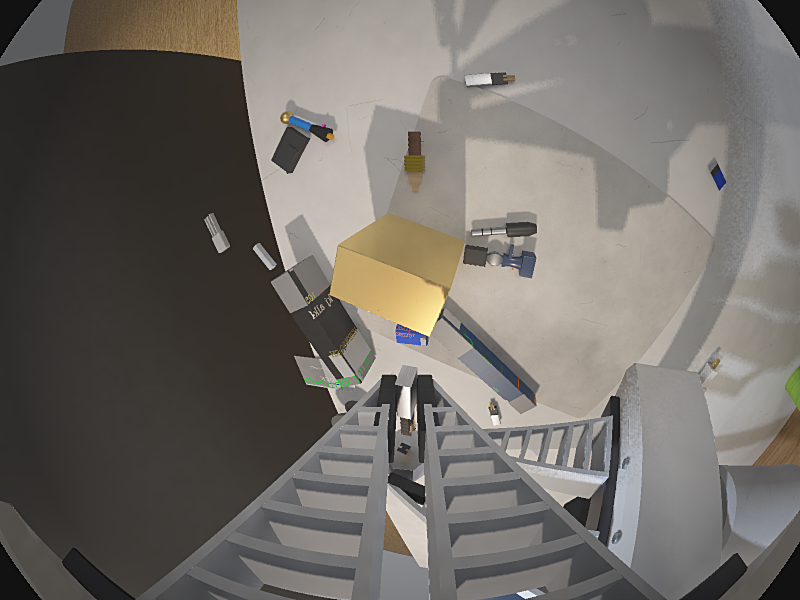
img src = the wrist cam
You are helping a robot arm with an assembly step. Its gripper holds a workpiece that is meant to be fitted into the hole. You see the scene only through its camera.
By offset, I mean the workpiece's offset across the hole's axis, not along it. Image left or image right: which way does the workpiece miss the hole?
Image right
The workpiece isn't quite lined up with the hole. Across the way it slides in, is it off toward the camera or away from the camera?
away
